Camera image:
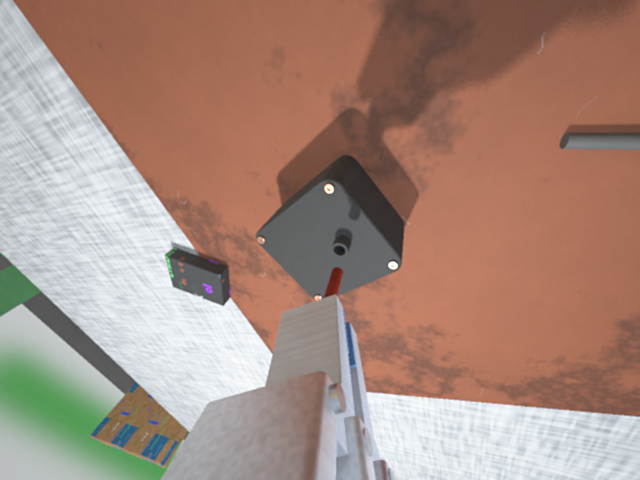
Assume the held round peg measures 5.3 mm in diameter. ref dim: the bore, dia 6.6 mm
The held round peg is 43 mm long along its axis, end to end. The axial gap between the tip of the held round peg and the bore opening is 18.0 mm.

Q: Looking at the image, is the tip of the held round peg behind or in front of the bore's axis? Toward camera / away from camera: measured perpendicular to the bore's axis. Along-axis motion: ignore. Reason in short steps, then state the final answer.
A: Tip at (337, 271), bore at (339, 250)
Gap along the axis ≈ 18.0 mm
Pushed straight in, it lands at (346, 249)
Its miss has a component of 3.8 px toward the viewer
Scale that way ≈ 1.52 px/mm
Offset = 3.8 / 1.52 = 2.5 mm
Final answer: In front
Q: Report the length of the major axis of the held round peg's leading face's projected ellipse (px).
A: 12 px
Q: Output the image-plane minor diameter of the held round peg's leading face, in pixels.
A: 8 px
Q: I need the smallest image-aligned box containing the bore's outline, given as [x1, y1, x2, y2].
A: [333, 245, 345, 255]
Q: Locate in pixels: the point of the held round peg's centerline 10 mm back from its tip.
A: (333, 286)
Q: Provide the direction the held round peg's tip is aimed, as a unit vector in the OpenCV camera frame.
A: [0.24, -0.56, 0.80]
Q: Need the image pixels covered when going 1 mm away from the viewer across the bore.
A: 1.5
